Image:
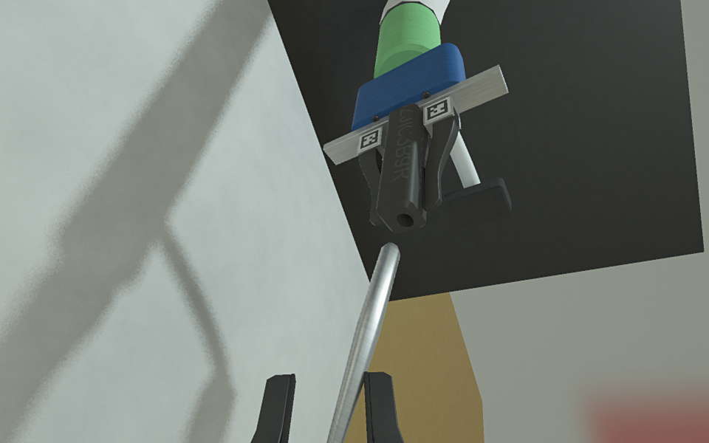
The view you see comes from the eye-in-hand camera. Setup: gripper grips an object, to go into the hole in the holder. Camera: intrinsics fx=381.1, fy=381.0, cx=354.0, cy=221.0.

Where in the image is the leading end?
(392, 246)
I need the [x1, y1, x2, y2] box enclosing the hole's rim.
[396, 213, 414, 227]
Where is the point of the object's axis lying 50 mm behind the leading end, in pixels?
(364, 341)
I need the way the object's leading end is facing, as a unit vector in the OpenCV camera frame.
[0.26, -0.60, 0.76]
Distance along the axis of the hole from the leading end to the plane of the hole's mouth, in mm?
17.9 mm
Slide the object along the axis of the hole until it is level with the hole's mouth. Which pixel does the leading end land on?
(395, 215)
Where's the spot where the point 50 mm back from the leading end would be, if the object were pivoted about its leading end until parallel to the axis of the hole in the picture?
(381, 360)
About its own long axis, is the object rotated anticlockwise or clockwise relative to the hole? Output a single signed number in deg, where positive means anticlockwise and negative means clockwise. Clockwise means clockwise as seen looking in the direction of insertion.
33
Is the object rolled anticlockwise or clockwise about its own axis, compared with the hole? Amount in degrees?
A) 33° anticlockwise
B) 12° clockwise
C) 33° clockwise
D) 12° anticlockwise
A
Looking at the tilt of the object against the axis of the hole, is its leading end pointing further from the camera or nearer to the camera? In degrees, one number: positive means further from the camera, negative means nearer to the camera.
13
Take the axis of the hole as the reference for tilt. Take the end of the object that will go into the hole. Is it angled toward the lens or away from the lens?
Away from the lens
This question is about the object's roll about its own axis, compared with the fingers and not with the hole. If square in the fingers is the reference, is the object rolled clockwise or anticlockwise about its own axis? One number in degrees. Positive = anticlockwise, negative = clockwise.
-28
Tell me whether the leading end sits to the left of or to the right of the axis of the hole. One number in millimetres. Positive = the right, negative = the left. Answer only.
-4.8
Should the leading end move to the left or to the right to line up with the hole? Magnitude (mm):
right, 4.8 mm
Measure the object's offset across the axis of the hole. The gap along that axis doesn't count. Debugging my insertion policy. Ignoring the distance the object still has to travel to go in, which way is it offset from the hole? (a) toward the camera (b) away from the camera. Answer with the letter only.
a
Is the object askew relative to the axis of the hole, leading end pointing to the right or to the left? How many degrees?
right, 7°
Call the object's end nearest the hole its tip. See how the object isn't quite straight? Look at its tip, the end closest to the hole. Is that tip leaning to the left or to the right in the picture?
Right
